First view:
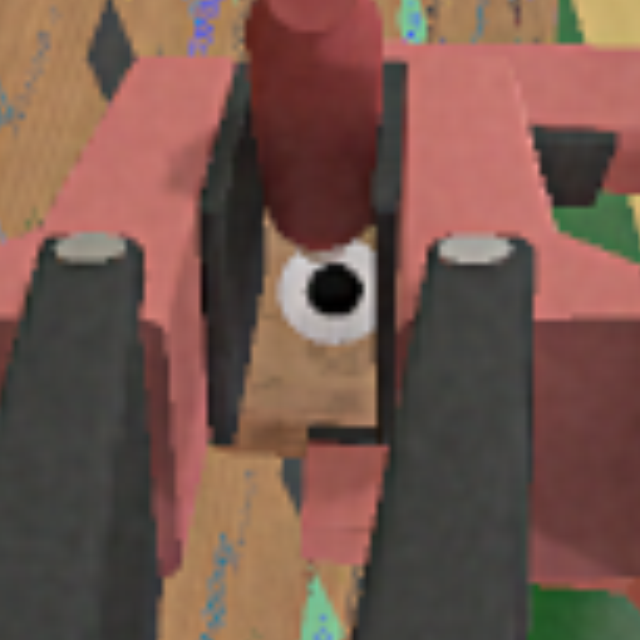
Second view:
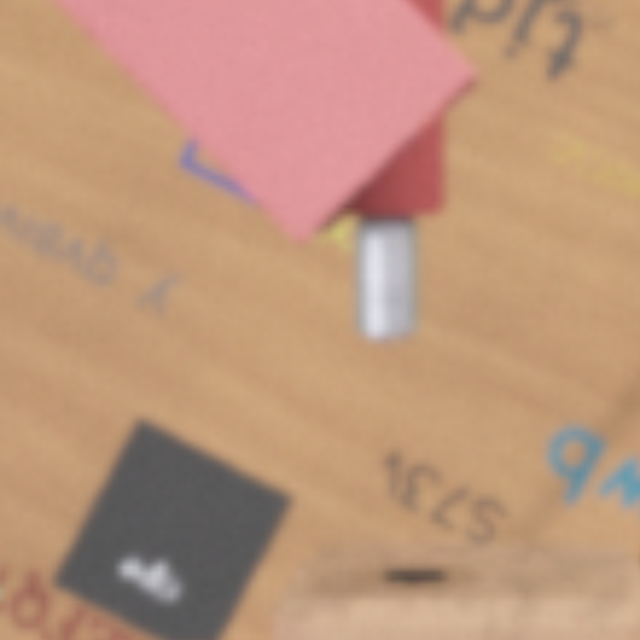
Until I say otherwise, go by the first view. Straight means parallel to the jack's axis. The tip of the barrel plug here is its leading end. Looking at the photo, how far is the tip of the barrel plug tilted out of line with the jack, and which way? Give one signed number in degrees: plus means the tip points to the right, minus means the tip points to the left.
-2°

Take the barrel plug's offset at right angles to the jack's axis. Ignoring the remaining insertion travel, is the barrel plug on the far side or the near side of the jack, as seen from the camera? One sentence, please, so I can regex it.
It is on the near side.
